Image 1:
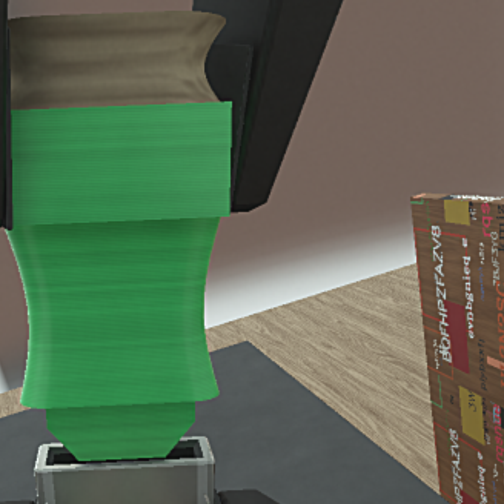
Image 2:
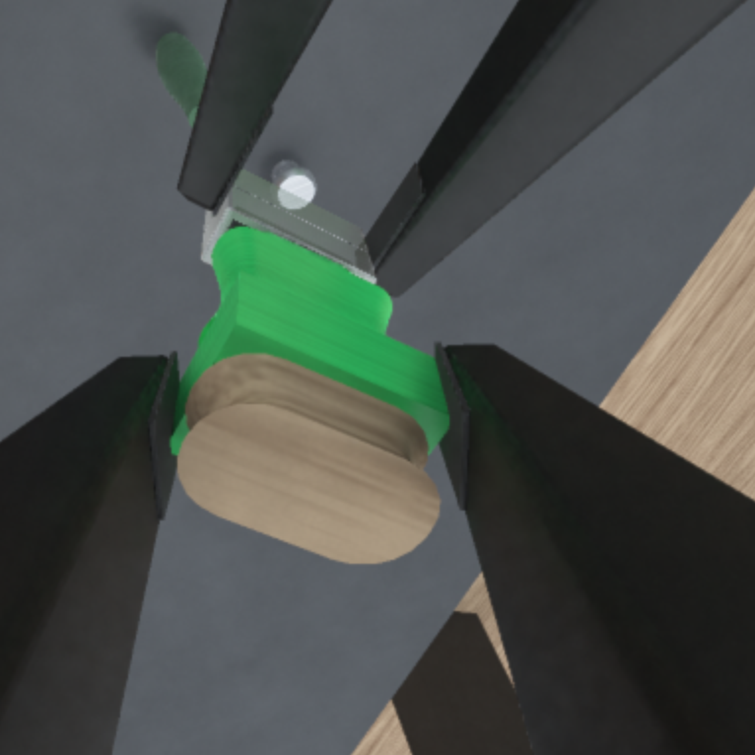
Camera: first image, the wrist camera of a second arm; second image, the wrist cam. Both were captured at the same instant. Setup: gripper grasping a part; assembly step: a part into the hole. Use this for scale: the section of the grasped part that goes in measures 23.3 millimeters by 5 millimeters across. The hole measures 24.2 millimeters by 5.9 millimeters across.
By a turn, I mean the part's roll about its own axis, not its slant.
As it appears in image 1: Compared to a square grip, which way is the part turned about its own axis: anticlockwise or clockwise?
Clockwise

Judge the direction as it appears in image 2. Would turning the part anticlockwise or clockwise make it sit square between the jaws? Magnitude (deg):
30° anticlockwise

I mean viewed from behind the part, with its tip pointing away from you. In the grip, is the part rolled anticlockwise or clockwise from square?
Clockwise

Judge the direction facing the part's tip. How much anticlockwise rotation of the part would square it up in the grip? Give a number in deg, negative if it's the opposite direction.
-30
